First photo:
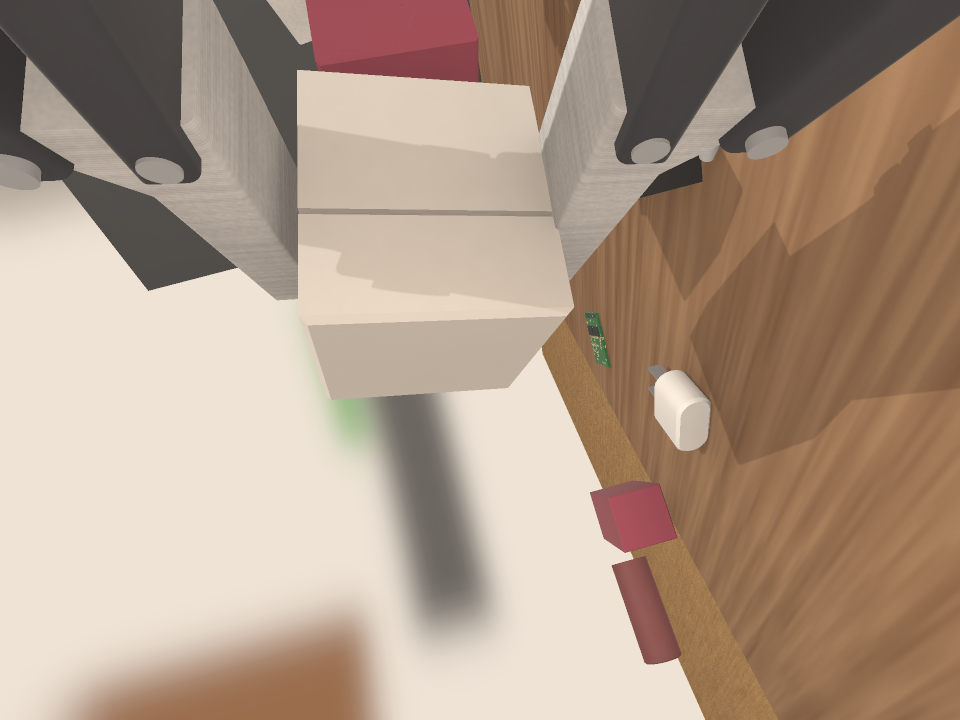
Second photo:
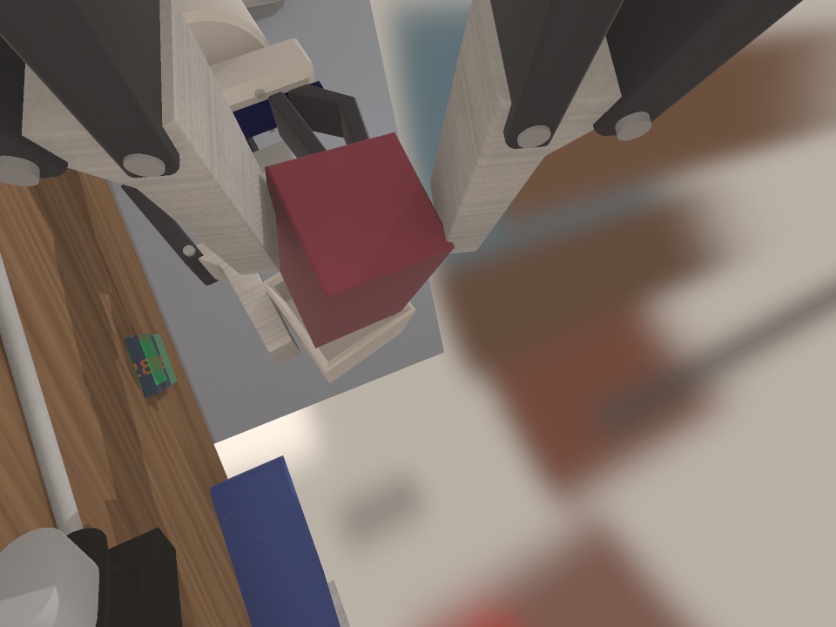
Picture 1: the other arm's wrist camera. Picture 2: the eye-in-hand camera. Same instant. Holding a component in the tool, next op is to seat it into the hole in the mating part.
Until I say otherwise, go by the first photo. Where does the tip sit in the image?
(409, 116)

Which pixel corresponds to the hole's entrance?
(411, 159)

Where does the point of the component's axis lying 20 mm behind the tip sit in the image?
(394, 56)

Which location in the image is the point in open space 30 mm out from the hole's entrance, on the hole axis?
(402, 60)

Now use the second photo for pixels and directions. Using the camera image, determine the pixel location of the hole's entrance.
(340, 296)

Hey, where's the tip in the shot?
(339, 288)

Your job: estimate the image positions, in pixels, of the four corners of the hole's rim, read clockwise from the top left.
(273, 284), (351, 236), (404, 307), (327, 361)

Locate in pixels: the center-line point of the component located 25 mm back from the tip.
(347, 263)

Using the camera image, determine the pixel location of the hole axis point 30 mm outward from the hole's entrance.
(339, 271)

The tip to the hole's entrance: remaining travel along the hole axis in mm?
13 mm

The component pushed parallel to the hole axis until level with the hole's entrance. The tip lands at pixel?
(340, 297)

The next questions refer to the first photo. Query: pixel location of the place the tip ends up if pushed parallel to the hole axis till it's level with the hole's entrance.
(413, 160)

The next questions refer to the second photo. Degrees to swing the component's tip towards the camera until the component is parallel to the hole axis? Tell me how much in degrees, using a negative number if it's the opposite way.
-1

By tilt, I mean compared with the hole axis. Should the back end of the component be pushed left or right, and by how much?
Left, 6°

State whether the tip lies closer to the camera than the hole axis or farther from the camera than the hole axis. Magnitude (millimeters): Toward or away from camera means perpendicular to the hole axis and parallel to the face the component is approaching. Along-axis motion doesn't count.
1 mm closer

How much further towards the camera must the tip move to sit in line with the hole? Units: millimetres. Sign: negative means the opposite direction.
-1

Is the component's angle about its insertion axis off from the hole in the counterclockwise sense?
No.

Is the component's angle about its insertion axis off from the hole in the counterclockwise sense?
No.

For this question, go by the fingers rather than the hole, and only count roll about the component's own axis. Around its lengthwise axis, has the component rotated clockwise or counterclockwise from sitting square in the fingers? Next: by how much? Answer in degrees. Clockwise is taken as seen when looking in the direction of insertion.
19° counterclockwise

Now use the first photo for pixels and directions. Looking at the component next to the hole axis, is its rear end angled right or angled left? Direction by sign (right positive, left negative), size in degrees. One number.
-6

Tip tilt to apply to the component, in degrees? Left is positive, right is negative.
+6°
